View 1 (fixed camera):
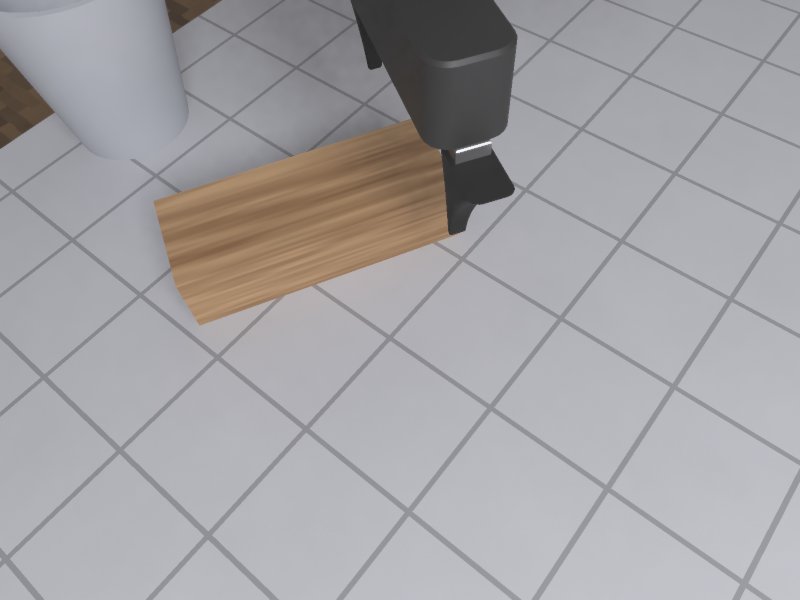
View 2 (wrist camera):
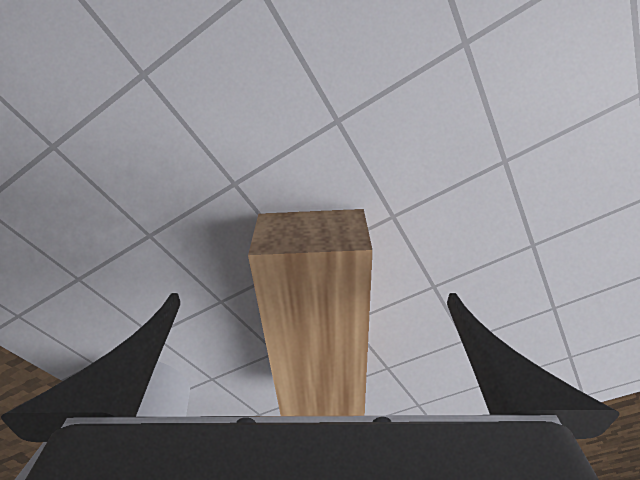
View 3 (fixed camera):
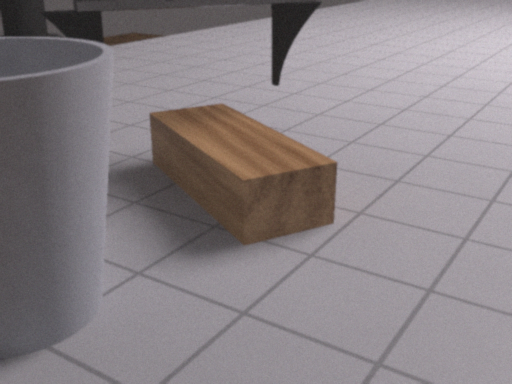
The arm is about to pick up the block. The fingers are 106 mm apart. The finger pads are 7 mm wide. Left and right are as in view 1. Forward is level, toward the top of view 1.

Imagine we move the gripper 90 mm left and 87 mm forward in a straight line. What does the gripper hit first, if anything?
Nothing
